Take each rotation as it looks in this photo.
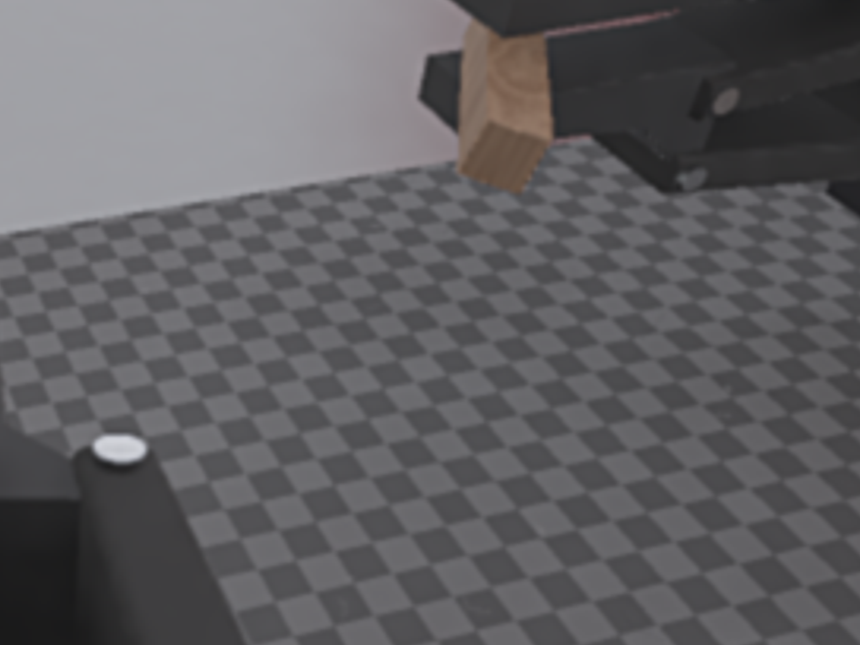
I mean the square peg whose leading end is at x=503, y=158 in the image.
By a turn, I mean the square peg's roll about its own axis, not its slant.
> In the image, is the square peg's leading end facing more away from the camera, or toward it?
toward

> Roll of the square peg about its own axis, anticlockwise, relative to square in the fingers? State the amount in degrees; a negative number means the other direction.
-12.9

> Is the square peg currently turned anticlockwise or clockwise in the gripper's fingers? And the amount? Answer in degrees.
clockwise, 12.9°
